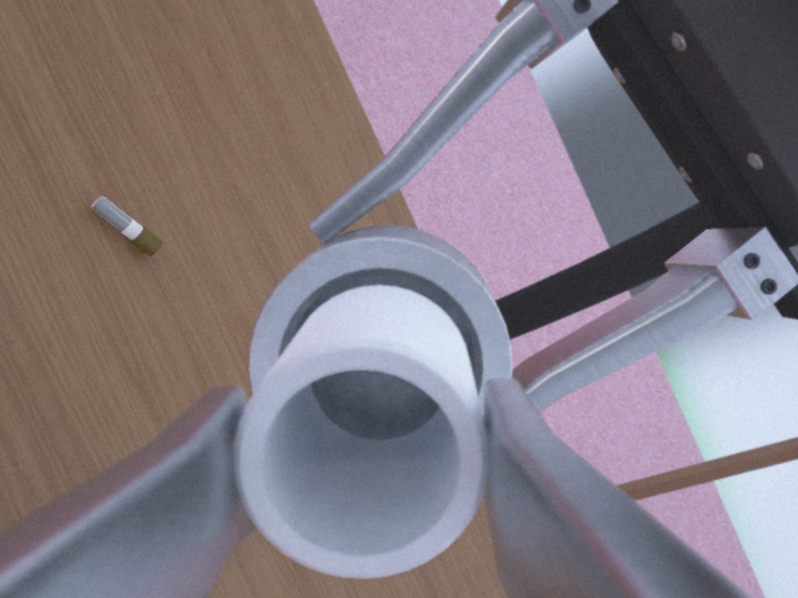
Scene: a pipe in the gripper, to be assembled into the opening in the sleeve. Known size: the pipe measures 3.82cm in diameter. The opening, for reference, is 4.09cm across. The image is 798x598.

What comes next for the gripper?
It's lined up and straight, so slide it straight in.
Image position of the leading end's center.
[380, 374]
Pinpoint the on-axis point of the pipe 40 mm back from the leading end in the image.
[366, 444]
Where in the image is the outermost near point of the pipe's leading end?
[397, 287]
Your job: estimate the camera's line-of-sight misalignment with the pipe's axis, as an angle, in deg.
16°
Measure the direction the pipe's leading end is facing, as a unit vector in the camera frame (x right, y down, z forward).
[-0.06, -0.17, 0.98]
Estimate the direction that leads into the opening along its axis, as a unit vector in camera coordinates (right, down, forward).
[-0.05, -0.17, 0.98]
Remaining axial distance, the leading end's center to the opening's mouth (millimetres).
2.8 mm
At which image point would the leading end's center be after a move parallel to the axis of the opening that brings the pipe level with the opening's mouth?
[380, 370]
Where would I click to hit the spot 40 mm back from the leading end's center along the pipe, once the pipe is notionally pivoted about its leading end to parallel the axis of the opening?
[365, 444]
